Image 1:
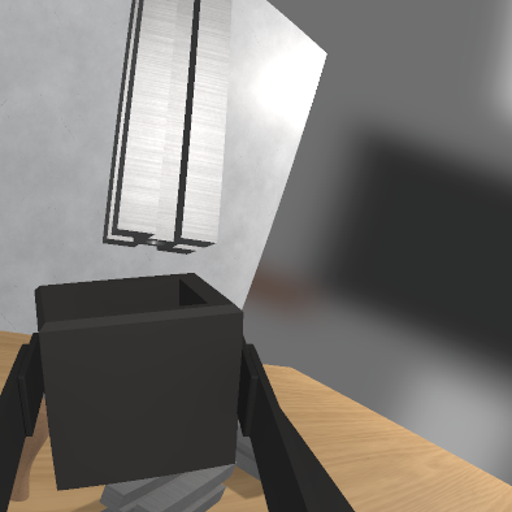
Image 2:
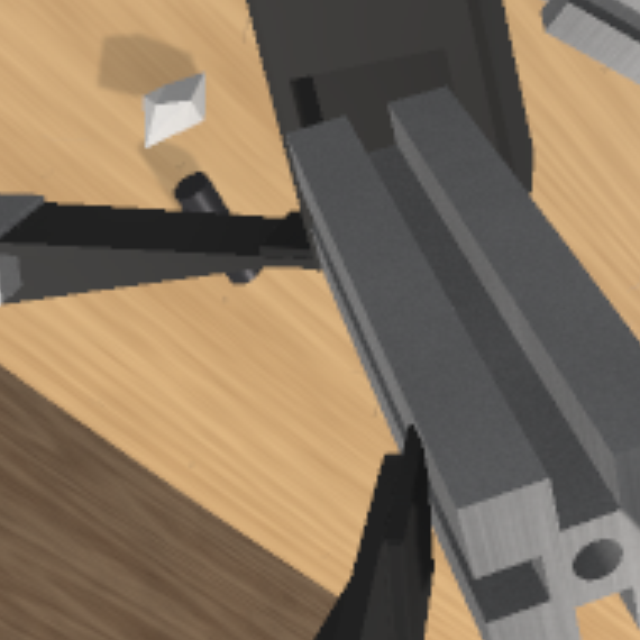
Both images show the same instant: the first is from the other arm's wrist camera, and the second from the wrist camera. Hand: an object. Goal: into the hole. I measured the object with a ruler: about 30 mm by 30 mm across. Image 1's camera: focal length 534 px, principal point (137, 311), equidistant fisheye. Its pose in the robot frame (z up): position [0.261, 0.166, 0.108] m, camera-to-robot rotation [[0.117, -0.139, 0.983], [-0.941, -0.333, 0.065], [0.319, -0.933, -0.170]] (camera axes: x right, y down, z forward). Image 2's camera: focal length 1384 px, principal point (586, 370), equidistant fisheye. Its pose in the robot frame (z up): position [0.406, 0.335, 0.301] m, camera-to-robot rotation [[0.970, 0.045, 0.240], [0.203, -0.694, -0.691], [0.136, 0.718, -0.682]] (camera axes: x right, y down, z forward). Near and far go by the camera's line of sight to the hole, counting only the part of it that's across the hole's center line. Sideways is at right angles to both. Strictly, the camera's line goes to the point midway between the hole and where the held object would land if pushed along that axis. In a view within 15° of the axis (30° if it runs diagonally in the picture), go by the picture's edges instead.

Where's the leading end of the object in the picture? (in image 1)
(155, 242)

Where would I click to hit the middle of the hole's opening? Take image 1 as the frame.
(146, 293)

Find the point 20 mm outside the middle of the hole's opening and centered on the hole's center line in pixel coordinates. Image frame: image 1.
(145, 232)

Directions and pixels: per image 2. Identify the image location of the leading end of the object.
(383, 182)

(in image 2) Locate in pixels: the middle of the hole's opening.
(384, 139)

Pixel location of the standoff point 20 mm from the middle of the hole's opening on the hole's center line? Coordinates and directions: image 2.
(370, 171)

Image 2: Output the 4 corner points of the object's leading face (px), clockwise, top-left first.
(285, 133), (446, 86), (474, 227), (324, 274)

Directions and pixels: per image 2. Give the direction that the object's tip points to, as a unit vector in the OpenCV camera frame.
[-0.35, -0.53, 0.77]

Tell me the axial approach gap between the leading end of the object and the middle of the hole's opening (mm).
16

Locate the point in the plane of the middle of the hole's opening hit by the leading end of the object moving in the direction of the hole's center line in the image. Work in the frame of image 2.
(394, 156)

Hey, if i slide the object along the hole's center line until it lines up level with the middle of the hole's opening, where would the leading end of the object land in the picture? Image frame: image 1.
(156, 291)

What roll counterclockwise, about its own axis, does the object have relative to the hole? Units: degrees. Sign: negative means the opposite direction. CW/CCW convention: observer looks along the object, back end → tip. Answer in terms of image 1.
-1.0

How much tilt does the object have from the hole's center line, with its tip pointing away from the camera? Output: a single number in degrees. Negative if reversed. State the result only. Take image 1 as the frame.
-20.6

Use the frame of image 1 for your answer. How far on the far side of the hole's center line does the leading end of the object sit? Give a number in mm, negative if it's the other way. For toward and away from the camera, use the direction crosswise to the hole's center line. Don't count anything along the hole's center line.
2

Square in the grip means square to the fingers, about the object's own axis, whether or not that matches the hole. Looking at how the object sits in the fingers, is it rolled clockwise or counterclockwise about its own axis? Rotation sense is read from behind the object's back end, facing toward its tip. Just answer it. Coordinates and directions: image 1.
Counterclockwise

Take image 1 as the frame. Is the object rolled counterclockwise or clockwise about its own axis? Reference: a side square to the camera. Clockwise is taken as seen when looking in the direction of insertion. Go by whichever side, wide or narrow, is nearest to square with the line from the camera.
Counterclockwise

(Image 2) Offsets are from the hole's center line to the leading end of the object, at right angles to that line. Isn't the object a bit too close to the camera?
No

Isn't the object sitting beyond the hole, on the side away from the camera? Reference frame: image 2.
Yes
